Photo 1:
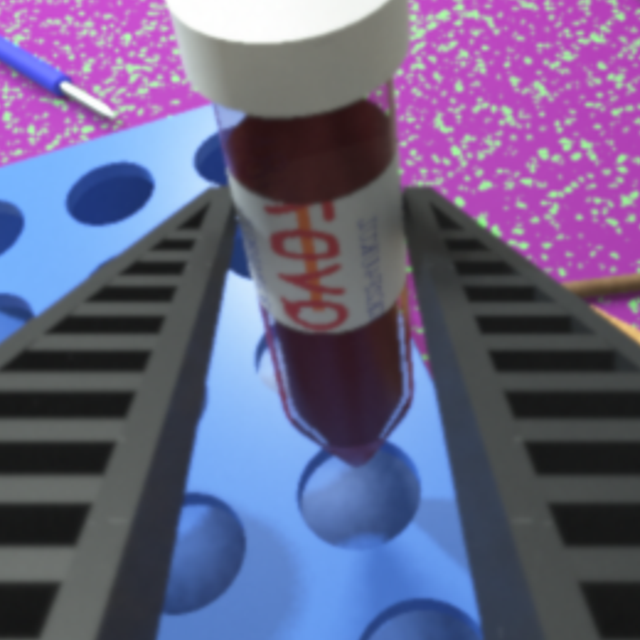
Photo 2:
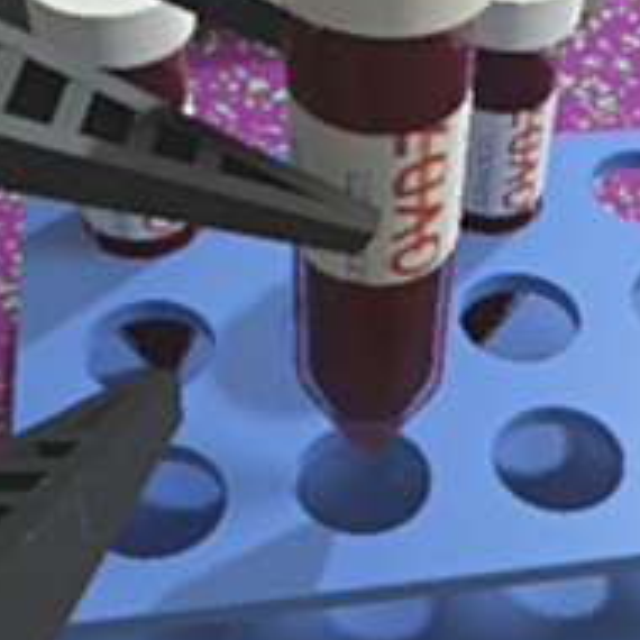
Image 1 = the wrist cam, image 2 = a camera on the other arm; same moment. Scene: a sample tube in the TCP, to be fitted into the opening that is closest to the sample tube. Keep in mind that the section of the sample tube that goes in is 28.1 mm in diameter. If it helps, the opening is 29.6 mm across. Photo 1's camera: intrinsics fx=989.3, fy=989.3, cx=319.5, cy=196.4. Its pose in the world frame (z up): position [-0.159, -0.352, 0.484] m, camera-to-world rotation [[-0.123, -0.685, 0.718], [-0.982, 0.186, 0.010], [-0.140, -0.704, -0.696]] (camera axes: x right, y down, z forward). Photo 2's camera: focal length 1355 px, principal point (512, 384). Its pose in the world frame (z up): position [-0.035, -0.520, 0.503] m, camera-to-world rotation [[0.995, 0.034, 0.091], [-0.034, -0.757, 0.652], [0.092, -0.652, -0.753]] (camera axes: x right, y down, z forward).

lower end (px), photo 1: (356, 453)
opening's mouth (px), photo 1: (358, 490)
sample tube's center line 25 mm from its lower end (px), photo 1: (347, 389)
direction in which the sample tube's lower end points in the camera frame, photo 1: [0.10, 0.71, 0.69]
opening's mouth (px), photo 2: (362, 478)
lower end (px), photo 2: (368, 441)
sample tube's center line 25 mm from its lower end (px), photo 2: (370, 363)
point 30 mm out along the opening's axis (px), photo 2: (364, 386)
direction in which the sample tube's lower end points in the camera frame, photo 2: [-0.10, 0.62, 0.78]
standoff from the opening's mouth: 14.4 mm
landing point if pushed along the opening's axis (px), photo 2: (367, 483)
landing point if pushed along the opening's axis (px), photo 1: (363, 485)

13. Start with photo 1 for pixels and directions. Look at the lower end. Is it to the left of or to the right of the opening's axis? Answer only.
right

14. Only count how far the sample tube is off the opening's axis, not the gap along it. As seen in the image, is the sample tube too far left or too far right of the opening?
Too far right

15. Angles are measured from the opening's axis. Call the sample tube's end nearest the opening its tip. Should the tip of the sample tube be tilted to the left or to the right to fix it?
The tip should be tilted to the right.

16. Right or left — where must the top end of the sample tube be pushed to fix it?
It must be pushed to the left.

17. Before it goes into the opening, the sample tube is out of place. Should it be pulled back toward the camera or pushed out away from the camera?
Pulled back

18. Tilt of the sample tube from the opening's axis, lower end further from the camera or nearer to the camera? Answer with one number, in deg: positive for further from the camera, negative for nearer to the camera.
0

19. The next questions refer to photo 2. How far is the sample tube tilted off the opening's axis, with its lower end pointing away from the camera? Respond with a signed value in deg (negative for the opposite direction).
2

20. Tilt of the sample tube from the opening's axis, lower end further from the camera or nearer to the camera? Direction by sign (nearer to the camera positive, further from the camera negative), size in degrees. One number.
-2

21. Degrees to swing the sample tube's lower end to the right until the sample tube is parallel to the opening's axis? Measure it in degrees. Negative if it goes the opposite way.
0
